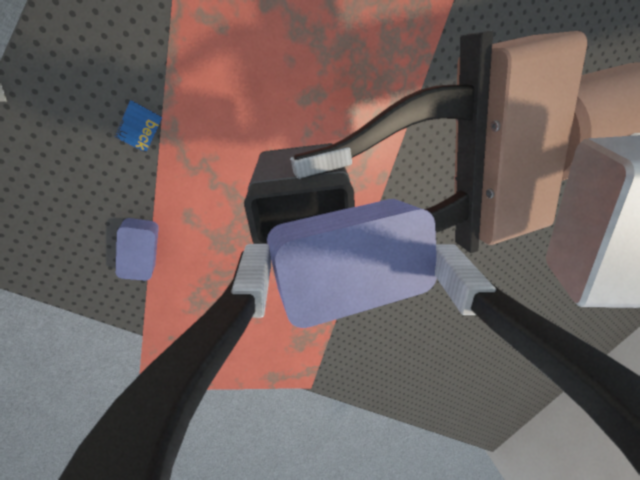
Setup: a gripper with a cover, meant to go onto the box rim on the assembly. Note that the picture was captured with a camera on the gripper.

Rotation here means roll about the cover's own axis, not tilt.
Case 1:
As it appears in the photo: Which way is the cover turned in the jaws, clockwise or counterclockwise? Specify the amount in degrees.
Counterclockwise, 11°
